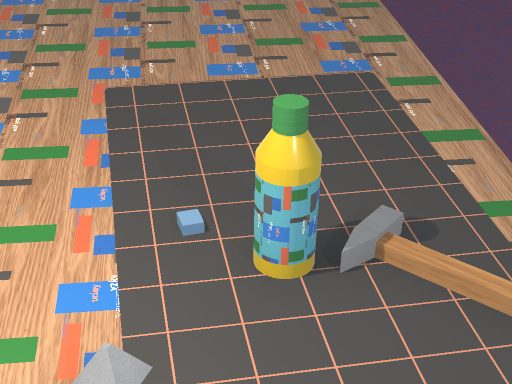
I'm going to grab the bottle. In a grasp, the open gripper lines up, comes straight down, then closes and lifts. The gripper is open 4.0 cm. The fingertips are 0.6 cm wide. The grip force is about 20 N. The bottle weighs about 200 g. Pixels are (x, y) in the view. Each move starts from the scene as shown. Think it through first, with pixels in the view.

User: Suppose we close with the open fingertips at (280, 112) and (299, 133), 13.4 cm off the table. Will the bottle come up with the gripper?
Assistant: Way in: clear.
The fingers overlap it by 1.8 cm from their tips.
Width at the pads: 2.7 cm
Once gripped, the pads press on it head-on.
Weight: about 200 g
Center of mass: (286, 198), 0.2 cm horizontally from the middle of where it's gripped
The pads can hold that.
Answer: Yes.

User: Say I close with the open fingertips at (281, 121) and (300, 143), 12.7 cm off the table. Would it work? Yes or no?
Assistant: Way in: clear.
The fingers overlap it by 2.5 cm from their tips.
Width at the pads: 2.8 cm
Once gripped, the pads press on it head-on.
Weight: about 200 g
Center of mass: (286, 198), 0.1 cm horizontally from the middle of where it's gripped
The pads can hold that.
Answer: Yes

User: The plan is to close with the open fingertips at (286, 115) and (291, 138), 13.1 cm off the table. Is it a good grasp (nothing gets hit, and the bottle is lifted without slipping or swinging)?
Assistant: Way in: clear.
The fingers overlap it by 2.1 cm from their tips.
Width at the pads: 2.7 cm
Once gripped, the pads press on it head-on.
Weight: about 200 g
Center of mass: (286, 198), 0.2 cm horizontally from the middle of where it's gripped
The pads can hold that.
Answer: Yes

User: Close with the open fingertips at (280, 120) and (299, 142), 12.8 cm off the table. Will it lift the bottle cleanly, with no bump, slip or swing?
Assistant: Way in: clear.
The fingers overlap it by 2.5 cm from their tips.
Width at the pads: 2.7 cm
Once gripped, the pads press on it head-on.
Weight: about 200 g
Center of mass: (286, 198), 0.1 cm horizontally from the middle of where it's gripped
The pads can hold that.
Answer: Yes.

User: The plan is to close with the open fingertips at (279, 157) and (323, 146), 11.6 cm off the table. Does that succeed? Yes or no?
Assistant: Way in: clear.
The fingers overlap it by 0.8 cm from their tips.
They meet a corner or a slope.
That's too steep for friction to hold.
Answer: No

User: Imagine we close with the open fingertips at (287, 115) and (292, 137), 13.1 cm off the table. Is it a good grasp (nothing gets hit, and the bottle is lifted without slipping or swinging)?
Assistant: Way in: clear.
The fingers overlap it by 2.1 cm from their tips.
Width at the pads: 2.7 cm
Once gripped, the pads press on it head-on.
Weight: about 200 g
Center of mass: (286, 198), 0.0 cm horizontally from the middle of where it's gripped
The pads can hold that.
Answer: Yes

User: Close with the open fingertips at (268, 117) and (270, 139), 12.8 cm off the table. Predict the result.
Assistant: Way in: clear.
The fingers overlap it by 2.4 cm from their tips.
They meet a corner or a slope.
That's too steep for friction to hold.
Answer: It slips out as the fingers close.

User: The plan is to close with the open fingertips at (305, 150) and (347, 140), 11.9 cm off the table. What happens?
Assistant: Way in: a finger hits the bottle at (299, 146).
Answer: A finger hits the bottle on the way in.
